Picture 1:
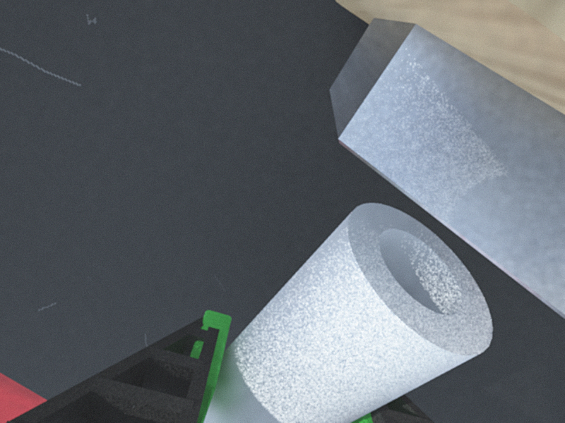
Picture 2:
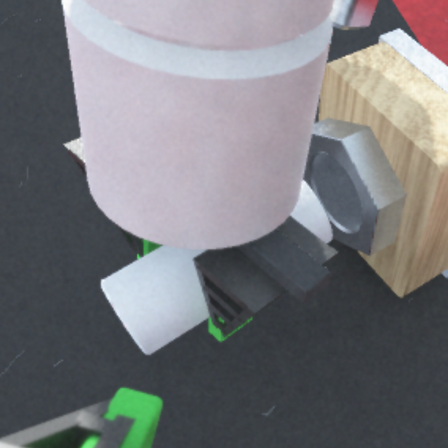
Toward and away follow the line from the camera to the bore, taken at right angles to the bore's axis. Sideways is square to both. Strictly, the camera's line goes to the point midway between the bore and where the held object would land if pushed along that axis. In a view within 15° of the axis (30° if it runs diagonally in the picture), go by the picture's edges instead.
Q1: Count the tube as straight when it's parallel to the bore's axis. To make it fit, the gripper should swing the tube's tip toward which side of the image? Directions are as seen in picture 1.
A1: Left
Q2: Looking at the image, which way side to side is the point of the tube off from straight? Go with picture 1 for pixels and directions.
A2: Right
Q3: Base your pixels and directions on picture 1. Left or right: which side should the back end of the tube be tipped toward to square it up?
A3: Right
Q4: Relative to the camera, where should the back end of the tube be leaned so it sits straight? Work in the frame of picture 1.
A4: Toward the camera
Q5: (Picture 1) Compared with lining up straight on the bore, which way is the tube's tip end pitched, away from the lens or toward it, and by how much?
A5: Toward the lens, 6.7°
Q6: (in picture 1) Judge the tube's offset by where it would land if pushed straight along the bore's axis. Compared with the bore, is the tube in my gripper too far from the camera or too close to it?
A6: It's too close to the camera.
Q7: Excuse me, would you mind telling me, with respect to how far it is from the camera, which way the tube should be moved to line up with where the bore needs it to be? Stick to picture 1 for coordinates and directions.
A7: Farther from the camera
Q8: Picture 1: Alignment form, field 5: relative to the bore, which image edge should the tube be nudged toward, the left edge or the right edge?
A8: Left edge
